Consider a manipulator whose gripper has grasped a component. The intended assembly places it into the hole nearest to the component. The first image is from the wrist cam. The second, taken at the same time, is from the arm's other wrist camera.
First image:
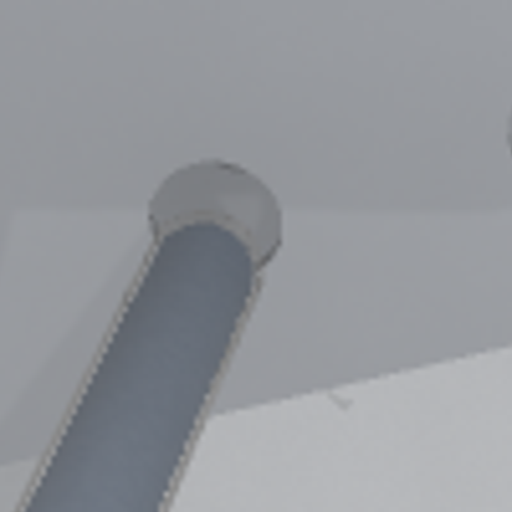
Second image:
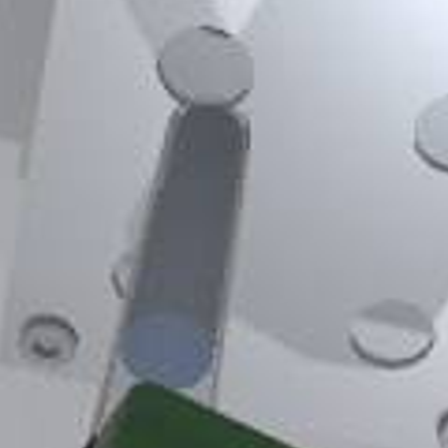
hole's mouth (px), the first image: (216, 222)
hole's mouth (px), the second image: (205, 69)
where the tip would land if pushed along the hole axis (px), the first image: (226, 195)
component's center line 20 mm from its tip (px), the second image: (192, 221)
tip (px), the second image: (209, 130)
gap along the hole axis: 9.5 mm
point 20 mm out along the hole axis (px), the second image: (179, 165)
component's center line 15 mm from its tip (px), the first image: (158, 369)
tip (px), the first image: (210, 257)
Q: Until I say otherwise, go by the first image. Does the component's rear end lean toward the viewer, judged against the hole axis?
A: no
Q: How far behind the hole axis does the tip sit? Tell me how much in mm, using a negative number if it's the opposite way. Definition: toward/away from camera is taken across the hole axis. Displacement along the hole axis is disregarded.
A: -2.4
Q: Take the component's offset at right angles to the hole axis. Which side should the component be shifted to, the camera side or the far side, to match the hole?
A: The far side, 2.4 mm.
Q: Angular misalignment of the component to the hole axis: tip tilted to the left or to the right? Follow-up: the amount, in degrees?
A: 5 degrees right
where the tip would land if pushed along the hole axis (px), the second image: (220, 86)
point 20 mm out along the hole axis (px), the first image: (179, 363)
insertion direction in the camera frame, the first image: [0.05, -0.59, 0.80]
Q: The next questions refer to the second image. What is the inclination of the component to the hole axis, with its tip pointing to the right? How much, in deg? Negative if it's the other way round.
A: -1
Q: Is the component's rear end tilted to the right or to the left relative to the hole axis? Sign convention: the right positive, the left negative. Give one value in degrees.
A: 1
